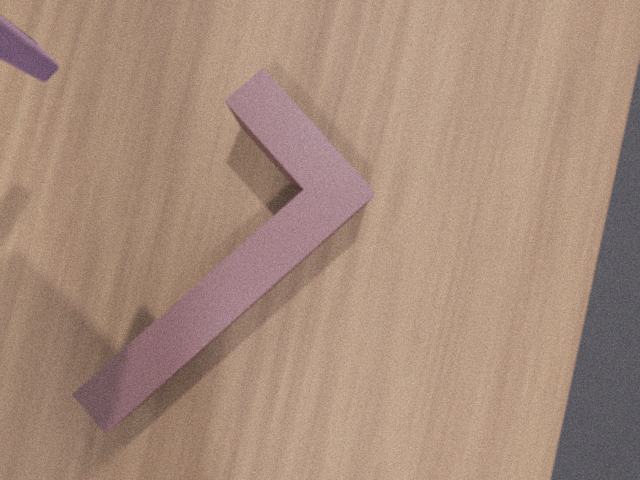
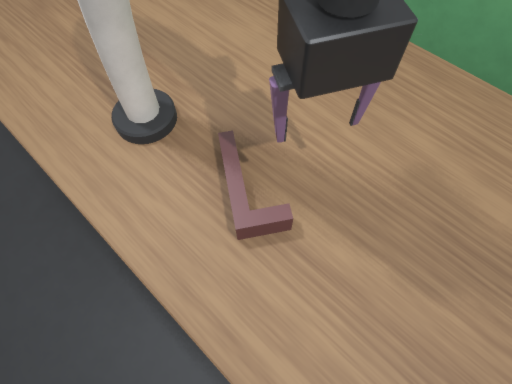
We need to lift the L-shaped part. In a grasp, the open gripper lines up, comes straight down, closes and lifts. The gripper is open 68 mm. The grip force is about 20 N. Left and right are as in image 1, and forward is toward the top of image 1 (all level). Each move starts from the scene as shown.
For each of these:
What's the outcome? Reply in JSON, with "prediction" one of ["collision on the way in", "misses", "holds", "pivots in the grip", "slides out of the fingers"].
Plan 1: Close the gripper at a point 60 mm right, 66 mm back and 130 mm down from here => {"prediction": "collision on the way in"}
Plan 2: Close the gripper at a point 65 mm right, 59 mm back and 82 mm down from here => {"prediction": "misses"}
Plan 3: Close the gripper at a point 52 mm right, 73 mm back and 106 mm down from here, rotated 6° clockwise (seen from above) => {"prediction": "holds"}
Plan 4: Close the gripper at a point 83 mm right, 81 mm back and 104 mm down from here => {"prediction": "collision on the way in"}
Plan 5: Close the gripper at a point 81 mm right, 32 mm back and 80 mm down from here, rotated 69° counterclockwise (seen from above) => {"prediction": "misses"}
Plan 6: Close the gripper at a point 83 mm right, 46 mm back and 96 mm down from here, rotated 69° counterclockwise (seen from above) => {"prediction": "collision on the way in"}
